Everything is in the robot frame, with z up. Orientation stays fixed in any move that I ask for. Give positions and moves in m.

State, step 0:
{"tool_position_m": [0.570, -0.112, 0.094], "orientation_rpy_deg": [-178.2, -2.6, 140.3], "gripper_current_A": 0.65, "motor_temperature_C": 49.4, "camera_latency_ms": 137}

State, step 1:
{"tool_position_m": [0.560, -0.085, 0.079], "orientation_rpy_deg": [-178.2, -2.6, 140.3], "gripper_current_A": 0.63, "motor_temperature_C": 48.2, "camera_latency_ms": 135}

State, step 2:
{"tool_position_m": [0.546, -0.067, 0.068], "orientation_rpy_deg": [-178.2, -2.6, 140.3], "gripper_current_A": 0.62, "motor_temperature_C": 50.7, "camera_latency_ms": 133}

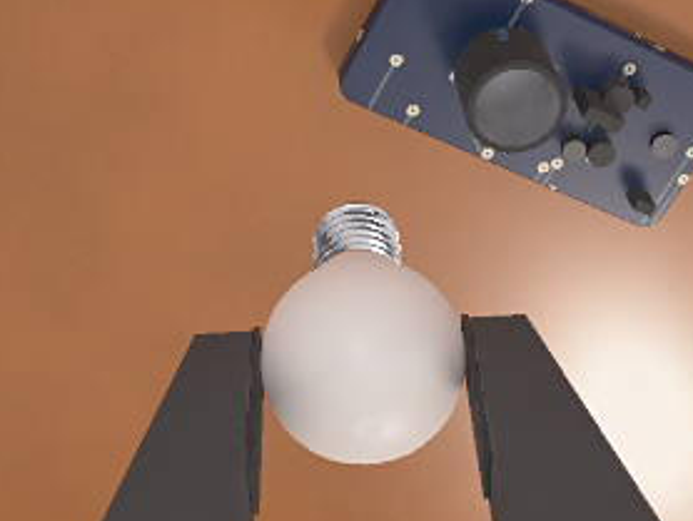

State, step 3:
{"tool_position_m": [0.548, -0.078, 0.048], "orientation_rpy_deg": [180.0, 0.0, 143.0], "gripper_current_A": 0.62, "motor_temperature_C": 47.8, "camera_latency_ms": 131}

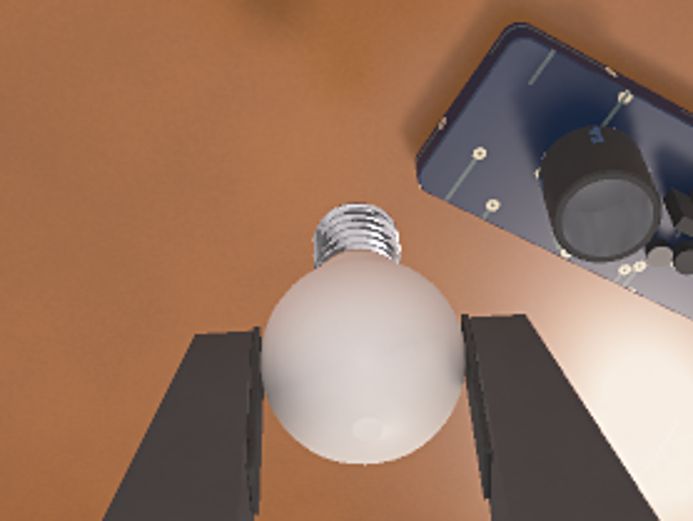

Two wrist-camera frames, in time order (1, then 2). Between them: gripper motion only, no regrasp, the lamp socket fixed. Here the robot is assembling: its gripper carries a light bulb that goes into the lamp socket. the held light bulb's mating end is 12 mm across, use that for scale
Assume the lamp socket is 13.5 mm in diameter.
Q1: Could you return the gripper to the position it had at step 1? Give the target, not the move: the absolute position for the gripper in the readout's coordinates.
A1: [0.560, -0.085, 0.079]

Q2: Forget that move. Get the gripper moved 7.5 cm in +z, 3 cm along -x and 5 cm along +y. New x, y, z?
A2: [0.518, -0.028, 0.123]

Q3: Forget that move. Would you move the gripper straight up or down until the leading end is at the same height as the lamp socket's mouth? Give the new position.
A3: [0.548, -0.078, 0.043]
